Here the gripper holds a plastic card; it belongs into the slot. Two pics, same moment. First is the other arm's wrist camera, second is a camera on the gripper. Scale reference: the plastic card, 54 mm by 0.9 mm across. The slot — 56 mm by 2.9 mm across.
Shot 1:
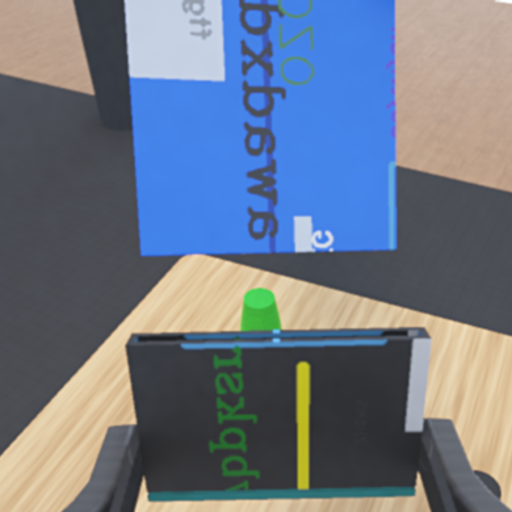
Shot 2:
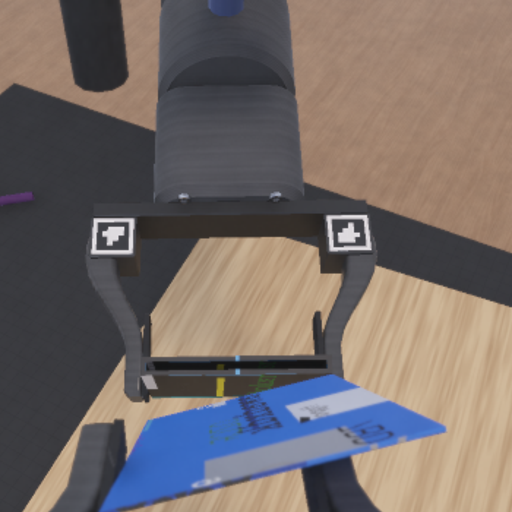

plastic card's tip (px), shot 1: [274, 252]
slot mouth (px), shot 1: [277, 335]
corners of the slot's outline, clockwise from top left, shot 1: [137, 336], [418, 329], [421, 335], [134, 341]
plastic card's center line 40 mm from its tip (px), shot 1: [267, 48]
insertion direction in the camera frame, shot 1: [0.02, 0.90, 0.43]
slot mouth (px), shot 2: [236, 365]
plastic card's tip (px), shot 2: [240, 398]
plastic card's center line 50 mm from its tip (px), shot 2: [254, 430]
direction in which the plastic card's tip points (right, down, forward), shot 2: [0.00, -0.06, 1.00]
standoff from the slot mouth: 13.1 mm
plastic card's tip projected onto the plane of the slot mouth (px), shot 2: [238, 406]
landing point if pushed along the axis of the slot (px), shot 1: [276, 311]
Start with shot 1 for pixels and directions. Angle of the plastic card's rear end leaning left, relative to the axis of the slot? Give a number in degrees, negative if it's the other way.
1
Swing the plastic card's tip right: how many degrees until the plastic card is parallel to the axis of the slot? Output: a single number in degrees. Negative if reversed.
-1
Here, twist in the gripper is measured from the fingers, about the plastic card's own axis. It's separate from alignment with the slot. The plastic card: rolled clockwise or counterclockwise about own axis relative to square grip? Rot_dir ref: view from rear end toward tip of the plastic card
counterclockwise
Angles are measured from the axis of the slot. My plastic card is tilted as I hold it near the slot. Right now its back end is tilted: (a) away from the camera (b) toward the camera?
a
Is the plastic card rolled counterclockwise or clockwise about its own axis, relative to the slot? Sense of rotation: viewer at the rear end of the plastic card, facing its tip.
counterclockwise
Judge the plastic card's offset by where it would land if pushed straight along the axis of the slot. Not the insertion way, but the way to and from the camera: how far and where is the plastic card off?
12.9 mm too far from the camera
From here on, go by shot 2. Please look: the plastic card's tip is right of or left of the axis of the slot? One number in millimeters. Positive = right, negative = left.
0.4
